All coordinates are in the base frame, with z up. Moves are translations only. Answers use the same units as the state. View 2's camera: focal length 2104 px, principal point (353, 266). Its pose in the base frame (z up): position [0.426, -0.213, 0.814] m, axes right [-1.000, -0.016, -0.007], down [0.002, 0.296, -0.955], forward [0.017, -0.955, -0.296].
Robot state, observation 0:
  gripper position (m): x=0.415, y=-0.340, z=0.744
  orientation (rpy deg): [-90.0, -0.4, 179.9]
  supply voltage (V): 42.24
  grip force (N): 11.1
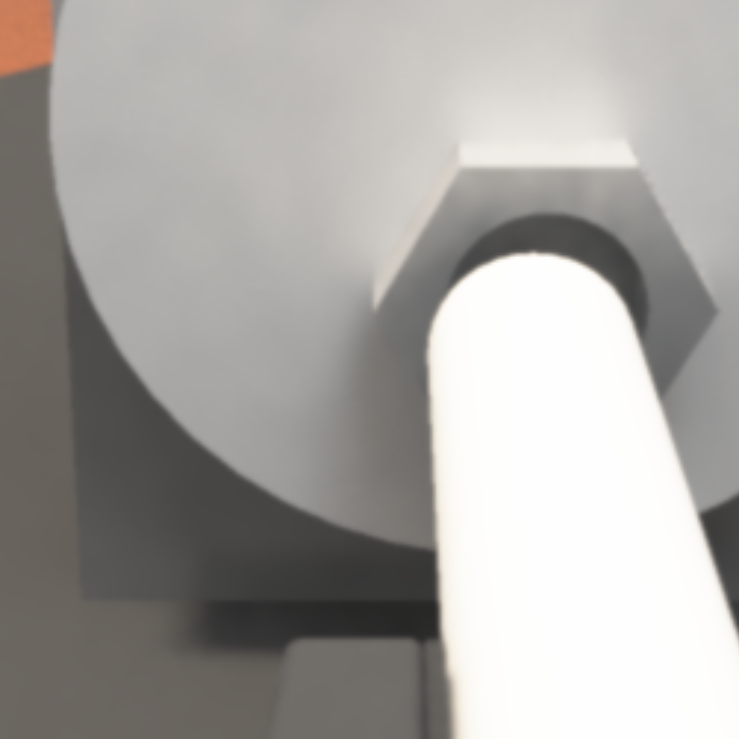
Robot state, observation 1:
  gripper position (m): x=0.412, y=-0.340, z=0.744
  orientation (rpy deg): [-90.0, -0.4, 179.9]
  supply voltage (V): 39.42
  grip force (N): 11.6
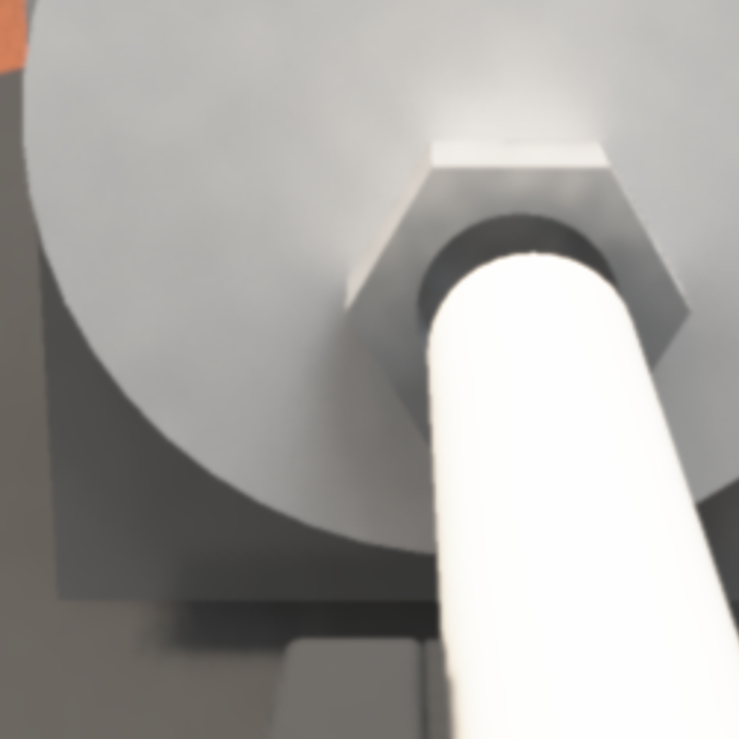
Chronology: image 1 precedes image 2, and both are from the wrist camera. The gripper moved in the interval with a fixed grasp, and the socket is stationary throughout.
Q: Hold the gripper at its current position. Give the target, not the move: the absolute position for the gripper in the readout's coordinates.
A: x=0.412, y=-0.340, z=0.744

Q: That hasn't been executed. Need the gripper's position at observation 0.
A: x=0.415, y=-0.340, z=0.744

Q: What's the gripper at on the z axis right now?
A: 0.744 m

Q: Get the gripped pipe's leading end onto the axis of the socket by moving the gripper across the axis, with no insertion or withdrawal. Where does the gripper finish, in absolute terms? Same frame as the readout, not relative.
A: x=0.413, y=-0.340, z=0.745
